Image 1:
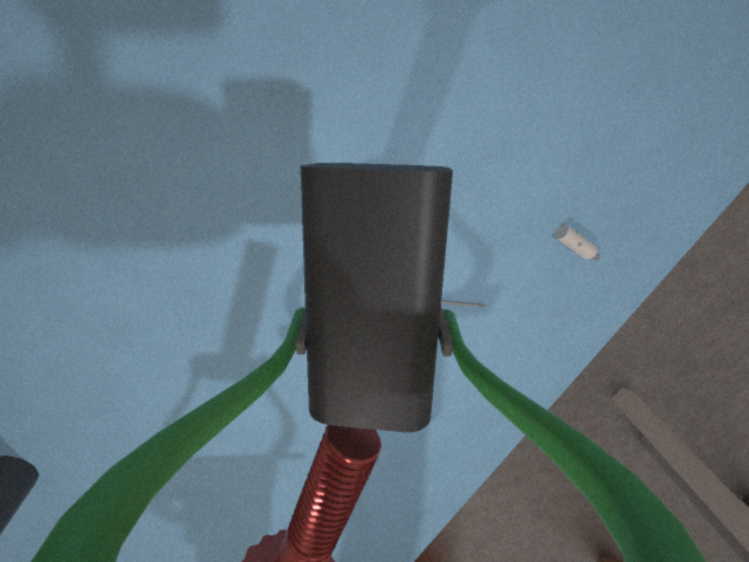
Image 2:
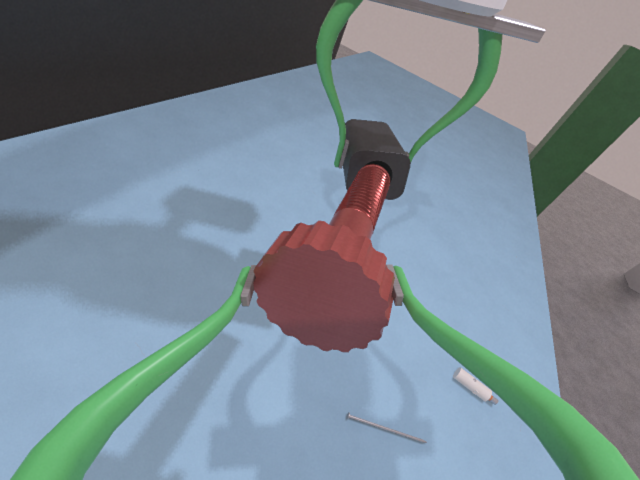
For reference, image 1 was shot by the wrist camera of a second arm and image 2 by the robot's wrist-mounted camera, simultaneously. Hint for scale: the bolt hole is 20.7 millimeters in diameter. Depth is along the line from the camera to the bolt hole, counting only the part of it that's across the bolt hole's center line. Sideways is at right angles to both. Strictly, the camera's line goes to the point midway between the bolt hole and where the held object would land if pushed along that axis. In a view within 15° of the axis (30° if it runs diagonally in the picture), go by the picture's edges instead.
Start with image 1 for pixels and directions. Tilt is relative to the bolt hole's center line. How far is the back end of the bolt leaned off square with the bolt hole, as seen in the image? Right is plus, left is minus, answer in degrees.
-17°

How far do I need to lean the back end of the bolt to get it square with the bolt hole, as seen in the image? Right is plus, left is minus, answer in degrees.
17°

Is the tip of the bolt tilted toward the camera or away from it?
toward

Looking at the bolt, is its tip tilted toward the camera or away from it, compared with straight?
toward

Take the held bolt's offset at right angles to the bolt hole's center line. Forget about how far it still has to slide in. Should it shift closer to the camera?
No

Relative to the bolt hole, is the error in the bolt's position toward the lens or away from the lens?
Toward the lens

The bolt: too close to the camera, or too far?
Too close

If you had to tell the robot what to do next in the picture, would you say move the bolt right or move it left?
I'd say move it right.

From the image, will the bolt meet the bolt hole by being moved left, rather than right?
No
